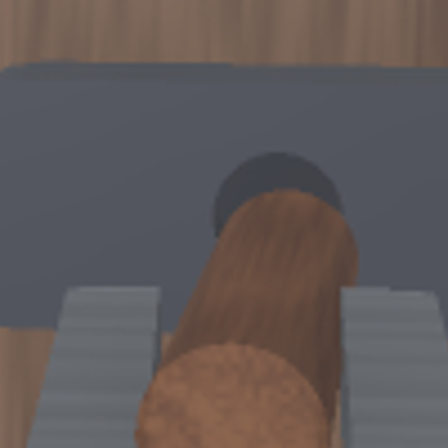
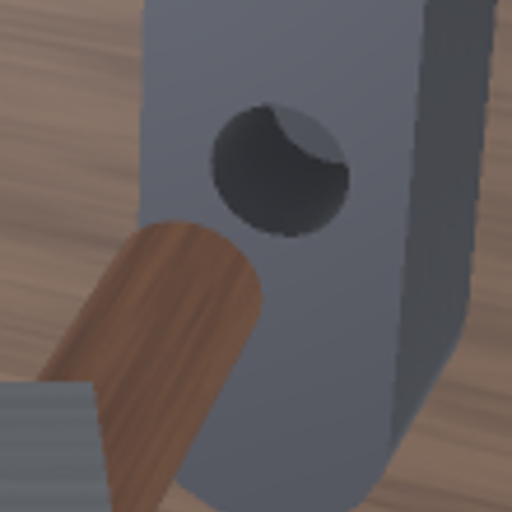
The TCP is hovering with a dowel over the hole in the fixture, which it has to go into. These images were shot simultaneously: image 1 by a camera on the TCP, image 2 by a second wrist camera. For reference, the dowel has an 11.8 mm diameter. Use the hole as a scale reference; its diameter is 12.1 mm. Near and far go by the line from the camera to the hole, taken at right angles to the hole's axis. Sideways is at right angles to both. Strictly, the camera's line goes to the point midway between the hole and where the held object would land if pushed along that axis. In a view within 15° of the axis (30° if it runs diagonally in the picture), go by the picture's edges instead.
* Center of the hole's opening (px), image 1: [277, 217]
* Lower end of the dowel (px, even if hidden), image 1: [287, 258]
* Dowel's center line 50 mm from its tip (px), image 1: [237, 421]
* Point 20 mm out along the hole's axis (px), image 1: [280, 248]
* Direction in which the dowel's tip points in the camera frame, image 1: [0.16, -0.11, 0.98]
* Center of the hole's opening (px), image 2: [278, 171]
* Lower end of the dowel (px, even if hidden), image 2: [189, 283]
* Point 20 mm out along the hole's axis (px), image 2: [196, 273]
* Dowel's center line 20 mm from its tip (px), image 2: [104, 427]
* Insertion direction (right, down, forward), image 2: [0.47, -0.42, 0.78]
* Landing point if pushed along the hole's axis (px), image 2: [284, 166]
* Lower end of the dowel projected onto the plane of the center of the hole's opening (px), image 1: [283, 221]
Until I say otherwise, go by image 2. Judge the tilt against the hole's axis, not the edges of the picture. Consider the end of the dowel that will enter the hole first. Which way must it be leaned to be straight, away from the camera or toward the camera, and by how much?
Away from the camera, 2°
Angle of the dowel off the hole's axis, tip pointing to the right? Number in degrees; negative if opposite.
-5
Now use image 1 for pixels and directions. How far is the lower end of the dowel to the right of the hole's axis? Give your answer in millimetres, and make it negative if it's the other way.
+0.6
